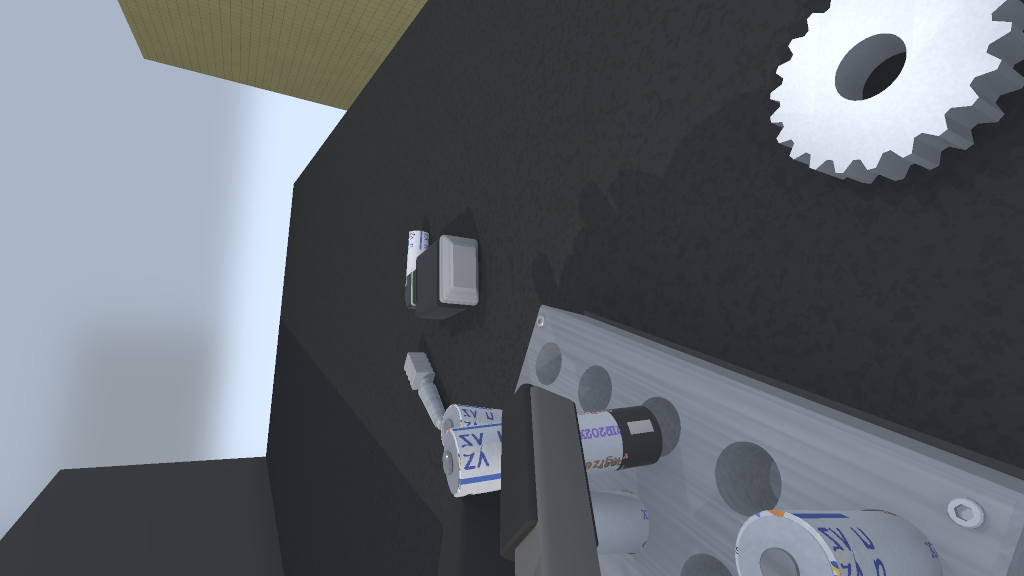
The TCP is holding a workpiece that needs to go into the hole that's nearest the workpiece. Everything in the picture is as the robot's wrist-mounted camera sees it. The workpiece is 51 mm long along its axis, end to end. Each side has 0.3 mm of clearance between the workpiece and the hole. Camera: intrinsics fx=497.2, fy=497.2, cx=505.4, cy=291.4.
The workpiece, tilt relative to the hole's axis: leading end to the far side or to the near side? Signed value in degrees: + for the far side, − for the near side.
-12
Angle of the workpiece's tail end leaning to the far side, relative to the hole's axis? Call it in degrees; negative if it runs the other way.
12
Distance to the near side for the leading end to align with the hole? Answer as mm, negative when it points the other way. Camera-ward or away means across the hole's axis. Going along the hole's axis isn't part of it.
1.2
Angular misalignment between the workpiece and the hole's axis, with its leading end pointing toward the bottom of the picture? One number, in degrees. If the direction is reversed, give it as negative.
-12
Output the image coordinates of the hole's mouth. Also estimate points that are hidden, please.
[656, 426]
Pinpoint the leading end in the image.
[645, 434]
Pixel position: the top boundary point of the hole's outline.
[658, 396]
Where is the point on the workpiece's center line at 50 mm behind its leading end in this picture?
[450, 462]
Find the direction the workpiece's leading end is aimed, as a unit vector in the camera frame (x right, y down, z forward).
[0.94, -0.02, 0.34]
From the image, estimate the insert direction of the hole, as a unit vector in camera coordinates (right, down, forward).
[0.84, 0.22, 0.49]
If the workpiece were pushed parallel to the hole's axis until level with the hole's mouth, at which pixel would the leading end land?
[652, 435]
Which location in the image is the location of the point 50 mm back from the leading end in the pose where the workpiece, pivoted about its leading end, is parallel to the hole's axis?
[470, 414]
